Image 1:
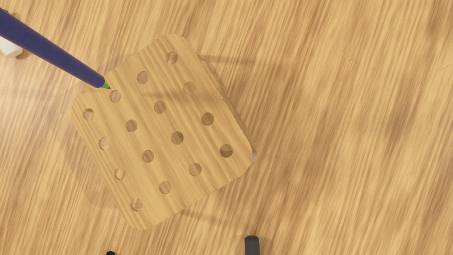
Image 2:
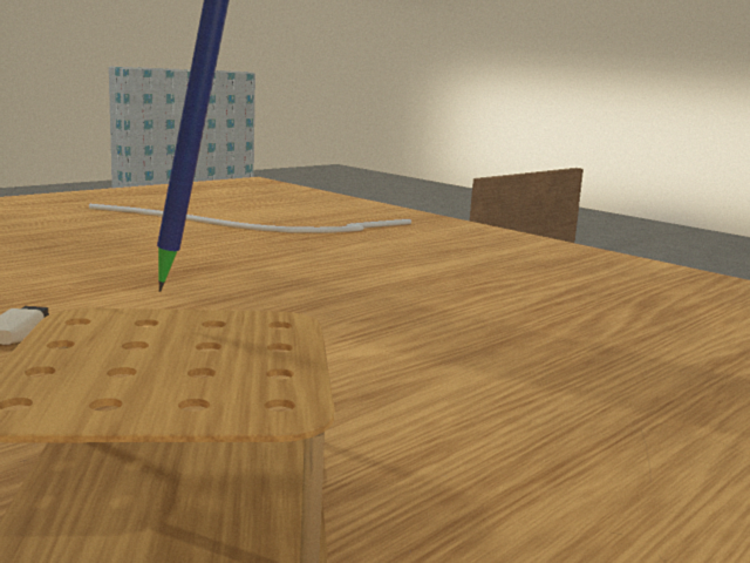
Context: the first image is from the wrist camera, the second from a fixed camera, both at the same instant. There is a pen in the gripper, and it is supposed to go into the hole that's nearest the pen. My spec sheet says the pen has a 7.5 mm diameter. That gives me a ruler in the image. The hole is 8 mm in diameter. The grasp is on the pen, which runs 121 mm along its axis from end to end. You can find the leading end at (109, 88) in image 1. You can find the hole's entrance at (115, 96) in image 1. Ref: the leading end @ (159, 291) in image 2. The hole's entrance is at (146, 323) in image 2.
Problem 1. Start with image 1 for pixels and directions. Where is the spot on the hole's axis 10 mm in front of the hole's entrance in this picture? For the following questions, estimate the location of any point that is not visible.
(105, 94)
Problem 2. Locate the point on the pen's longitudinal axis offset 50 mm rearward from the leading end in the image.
(57, 56)
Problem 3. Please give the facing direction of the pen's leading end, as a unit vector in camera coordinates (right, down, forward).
[0.00, 0.12, 0.99]
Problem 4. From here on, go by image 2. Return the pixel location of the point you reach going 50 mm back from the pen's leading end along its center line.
(189, 141)
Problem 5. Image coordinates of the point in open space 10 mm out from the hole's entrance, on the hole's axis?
(146, 293)
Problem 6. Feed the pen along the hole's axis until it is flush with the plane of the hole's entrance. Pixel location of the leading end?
(160, 322)
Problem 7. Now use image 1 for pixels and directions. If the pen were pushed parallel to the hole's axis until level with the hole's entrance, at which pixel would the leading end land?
(119, 91)
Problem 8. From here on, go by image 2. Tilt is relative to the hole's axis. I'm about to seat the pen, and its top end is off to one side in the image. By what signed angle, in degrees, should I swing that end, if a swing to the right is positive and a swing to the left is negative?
-11°
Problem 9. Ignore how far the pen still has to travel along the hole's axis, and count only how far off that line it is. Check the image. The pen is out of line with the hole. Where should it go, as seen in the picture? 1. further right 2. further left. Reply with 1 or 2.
2
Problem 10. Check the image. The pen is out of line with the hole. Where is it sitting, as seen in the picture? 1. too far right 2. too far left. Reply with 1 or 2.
1
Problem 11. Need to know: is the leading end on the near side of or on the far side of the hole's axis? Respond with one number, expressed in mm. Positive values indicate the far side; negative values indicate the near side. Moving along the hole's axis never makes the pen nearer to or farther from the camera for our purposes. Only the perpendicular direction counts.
0.4
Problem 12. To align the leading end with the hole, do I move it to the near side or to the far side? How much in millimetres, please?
Near side, 0.4 mm
